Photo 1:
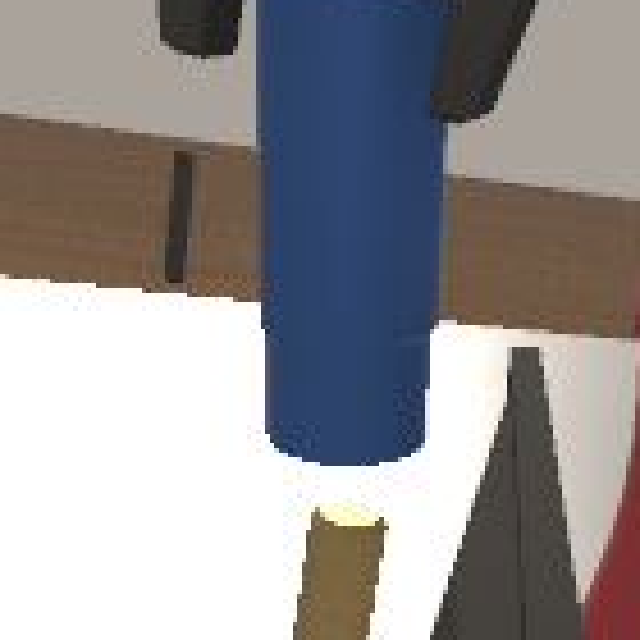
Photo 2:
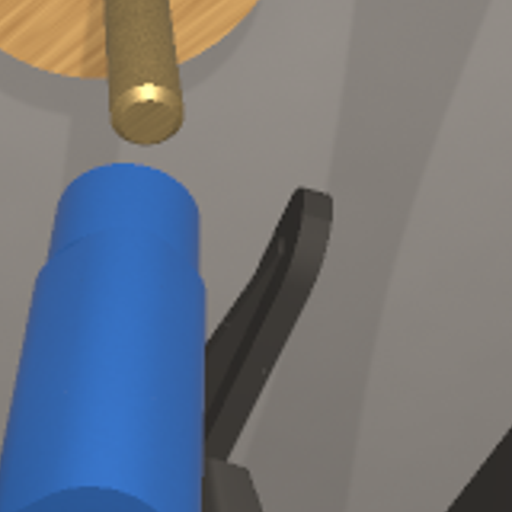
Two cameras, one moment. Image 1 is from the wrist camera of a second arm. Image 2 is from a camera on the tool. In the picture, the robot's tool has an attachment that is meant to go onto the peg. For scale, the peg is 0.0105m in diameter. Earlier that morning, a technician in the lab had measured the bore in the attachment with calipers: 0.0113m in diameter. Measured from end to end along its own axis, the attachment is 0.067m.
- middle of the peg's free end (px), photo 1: (350, 512)
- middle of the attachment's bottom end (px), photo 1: (346, 437)
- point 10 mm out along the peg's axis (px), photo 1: (361, 443)
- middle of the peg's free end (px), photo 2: (147, 121)
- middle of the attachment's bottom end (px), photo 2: (127, 220)
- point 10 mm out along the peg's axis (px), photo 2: (152, 166)
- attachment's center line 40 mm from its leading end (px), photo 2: (101, 450)
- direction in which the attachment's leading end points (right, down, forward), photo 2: [0.13, -0.60, 0.79]
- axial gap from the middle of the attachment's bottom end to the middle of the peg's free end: 13.4 mm
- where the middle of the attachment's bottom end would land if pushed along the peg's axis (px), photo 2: (123, 158)
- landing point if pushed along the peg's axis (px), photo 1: (331, 534)

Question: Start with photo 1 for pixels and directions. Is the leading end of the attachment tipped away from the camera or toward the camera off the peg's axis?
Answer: toward

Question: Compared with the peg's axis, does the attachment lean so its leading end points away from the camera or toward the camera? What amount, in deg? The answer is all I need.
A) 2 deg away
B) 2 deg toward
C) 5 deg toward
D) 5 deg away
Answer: B

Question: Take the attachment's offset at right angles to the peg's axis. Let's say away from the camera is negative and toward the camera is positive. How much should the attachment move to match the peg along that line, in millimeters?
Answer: -7.0 mm

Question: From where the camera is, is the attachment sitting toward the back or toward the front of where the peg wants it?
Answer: front

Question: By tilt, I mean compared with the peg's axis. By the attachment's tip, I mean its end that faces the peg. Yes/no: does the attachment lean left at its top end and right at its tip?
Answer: yes

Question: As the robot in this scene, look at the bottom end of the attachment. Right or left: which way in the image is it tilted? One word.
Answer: right
